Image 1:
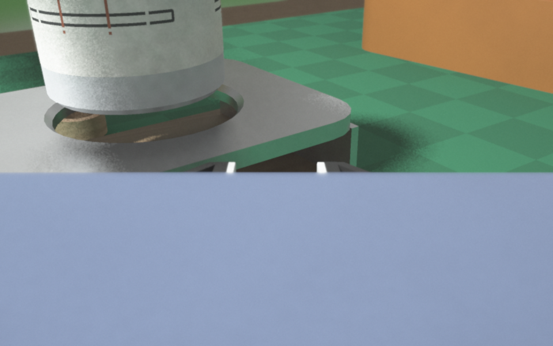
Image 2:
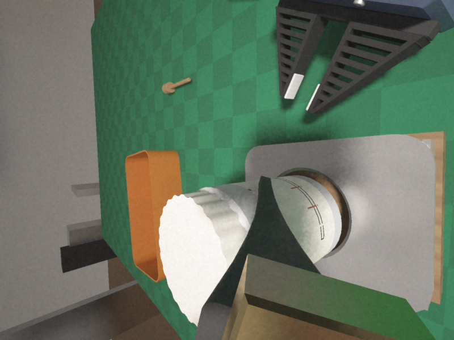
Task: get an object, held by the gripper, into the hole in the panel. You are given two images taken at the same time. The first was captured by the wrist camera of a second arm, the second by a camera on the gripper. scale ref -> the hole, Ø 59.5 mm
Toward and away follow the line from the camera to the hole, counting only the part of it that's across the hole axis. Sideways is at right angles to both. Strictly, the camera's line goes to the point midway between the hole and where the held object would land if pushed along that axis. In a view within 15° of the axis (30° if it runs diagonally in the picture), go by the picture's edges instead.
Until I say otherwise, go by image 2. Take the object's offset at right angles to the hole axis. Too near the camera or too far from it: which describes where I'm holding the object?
Too near the camera.

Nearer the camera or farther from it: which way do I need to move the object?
Farther from it.

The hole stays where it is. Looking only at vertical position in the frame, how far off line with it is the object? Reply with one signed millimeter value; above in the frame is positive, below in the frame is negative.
-1.3 mm

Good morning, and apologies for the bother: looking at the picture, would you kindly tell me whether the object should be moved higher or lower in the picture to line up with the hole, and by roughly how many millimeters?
Higher, by 1.3 mm

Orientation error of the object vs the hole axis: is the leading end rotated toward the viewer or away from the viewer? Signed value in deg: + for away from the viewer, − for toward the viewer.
0.0
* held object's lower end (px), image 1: (139, 87)
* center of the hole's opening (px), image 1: (147, 105)
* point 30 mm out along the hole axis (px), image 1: (135, 10)
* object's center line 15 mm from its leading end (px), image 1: (133, 40)
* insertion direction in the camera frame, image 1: [0.01, 0.90, 0.44]
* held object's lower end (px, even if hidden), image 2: (299, 215)
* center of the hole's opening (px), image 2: (302, 212)
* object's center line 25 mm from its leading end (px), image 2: (277, 223)
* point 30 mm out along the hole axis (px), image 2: (276, 221)
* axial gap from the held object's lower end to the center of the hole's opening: 6.1 mm
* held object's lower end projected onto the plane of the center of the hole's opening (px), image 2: (304, 213)
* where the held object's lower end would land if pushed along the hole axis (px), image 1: (142, 105)
